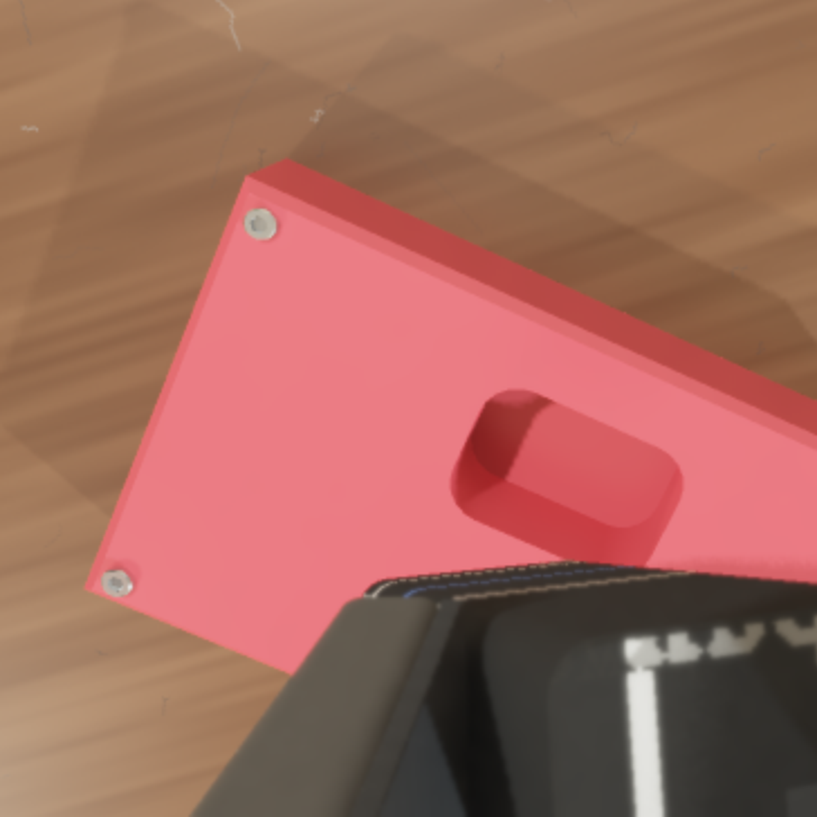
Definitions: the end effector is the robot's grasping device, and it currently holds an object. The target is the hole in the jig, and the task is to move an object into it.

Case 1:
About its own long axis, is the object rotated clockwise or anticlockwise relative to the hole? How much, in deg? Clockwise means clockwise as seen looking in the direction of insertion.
26° anticlockwise
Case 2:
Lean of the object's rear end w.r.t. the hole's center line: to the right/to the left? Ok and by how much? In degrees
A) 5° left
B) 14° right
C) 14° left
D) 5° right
B
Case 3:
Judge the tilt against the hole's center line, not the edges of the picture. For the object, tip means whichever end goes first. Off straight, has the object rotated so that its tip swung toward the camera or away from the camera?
Away from the camera
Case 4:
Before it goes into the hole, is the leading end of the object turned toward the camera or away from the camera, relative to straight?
away
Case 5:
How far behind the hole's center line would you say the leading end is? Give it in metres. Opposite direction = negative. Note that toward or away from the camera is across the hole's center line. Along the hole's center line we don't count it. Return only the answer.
-0.0021
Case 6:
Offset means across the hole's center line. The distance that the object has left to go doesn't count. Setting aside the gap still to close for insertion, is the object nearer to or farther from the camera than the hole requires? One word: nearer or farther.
nearer
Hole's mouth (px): [566, 484]
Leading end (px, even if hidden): [481, 642]
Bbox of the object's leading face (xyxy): [360, 561, 595, 730]
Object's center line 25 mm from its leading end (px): [532, 662]
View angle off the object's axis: 13°
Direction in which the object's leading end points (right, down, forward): [-0.38, 0.17, 0.91]
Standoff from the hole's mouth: 0.0575 m
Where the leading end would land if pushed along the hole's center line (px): [541, 465]
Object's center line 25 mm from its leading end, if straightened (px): [439, 766]
